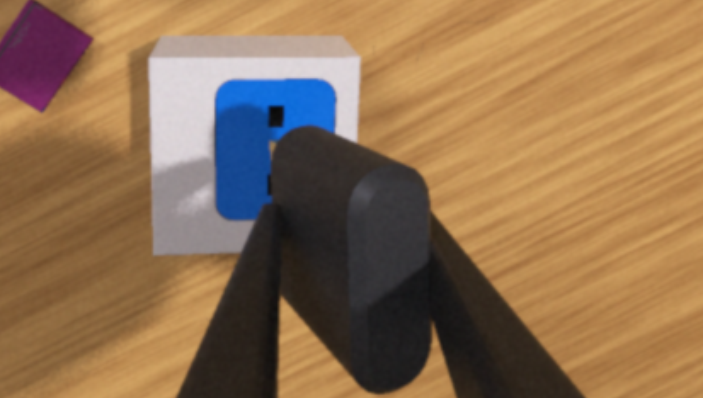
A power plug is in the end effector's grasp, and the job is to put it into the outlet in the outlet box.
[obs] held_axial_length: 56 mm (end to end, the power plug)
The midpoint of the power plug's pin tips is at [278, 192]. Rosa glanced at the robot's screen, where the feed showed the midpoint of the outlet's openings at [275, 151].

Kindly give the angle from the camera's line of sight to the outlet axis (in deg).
22.3°

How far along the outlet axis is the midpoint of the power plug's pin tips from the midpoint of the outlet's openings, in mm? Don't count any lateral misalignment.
28.3 mm

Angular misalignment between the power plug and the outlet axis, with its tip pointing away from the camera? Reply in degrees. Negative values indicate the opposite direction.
4.2

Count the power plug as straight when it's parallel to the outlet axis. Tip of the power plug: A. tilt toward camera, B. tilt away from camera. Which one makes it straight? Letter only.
A

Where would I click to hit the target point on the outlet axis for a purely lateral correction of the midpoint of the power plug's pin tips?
[282, 192]

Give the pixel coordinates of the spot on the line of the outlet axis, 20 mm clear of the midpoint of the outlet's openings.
[280, 179]

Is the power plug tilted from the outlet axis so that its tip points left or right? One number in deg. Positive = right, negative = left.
-19.4

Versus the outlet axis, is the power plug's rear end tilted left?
No
